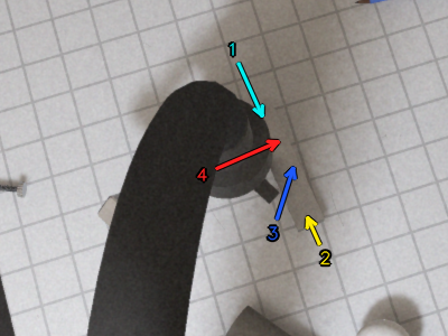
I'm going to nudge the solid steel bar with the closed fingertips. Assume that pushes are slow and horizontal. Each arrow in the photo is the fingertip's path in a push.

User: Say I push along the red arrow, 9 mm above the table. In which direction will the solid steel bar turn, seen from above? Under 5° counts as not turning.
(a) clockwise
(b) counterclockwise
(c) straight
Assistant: a
